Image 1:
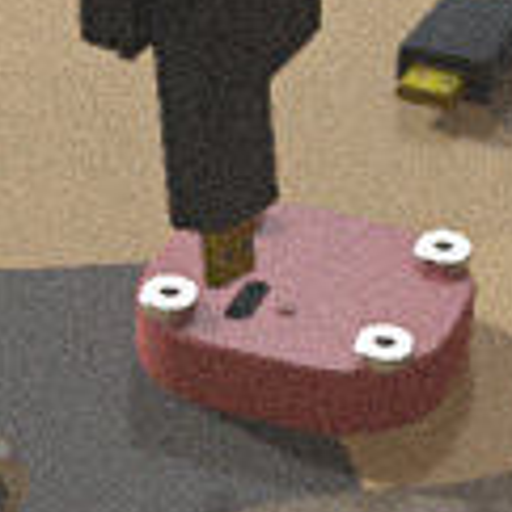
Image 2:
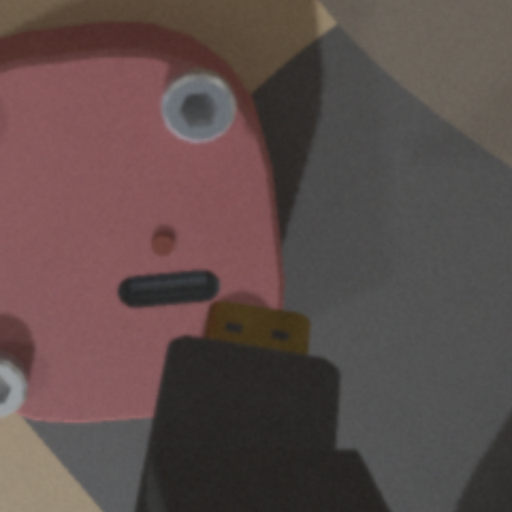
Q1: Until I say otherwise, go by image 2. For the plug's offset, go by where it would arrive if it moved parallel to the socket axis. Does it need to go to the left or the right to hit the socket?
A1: left
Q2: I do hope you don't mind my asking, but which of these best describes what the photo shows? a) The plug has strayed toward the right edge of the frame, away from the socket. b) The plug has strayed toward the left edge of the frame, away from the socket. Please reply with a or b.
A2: a
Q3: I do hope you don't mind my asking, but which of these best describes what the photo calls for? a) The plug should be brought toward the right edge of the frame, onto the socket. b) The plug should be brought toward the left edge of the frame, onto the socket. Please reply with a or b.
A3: b
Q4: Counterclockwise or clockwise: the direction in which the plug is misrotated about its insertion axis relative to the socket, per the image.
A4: clockwise
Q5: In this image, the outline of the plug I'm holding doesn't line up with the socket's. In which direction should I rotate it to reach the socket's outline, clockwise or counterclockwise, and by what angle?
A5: Counterclockwise, 10°.
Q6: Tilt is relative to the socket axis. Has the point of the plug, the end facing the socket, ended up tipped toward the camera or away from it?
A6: Toward the camera
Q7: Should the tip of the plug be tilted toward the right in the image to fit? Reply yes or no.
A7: no
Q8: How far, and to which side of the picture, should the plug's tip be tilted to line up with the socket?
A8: 12° to the left
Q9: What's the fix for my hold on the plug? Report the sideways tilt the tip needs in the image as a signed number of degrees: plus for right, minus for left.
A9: -12°
